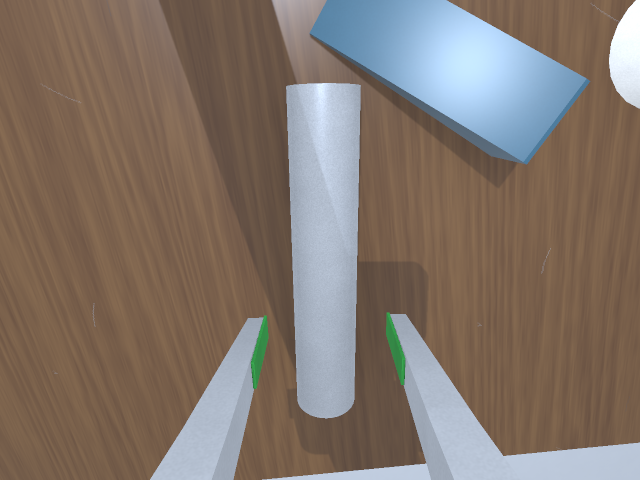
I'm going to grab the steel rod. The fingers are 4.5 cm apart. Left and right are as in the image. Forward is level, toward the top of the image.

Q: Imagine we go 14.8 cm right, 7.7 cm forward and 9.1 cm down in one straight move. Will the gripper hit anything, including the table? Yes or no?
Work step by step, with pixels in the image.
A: Path of the gripper's tip: (326, 325) to (596, 113)
Height above the table: 8.2 cm to -0.9 cm
After 13.6 cm, a finger hits the wedge at (510, 153).
Answer: Yes
